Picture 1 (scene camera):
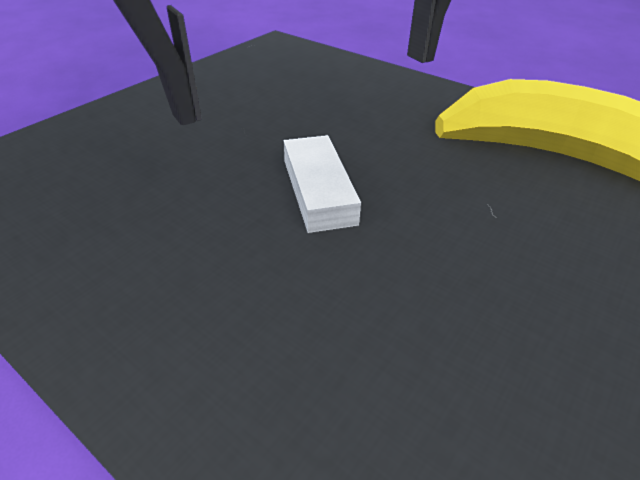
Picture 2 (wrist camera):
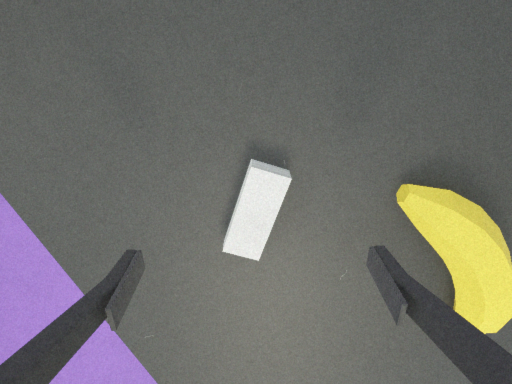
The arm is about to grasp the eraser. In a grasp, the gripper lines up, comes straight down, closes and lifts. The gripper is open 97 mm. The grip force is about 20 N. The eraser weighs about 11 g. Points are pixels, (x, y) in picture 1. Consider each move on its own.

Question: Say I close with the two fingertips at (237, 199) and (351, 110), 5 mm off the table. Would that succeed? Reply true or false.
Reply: false

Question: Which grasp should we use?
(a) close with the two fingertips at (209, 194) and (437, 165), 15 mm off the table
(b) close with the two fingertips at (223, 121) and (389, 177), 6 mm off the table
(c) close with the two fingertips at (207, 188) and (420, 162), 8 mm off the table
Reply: (c)

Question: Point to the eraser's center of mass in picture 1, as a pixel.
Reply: (318, 180)

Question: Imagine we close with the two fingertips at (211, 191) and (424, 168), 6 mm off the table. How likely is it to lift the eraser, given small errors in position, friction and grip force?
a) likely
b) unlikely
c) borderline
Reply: a

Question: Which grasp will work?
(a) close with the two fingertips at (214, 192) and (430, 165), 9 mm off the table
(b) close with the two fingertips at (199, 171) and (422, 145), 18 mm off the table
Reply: (a)

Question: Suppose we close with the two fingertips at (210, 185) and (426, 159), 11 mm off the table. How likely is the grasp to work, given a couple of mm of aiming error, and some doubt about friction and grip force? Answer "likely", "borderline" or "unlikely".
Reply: borderline
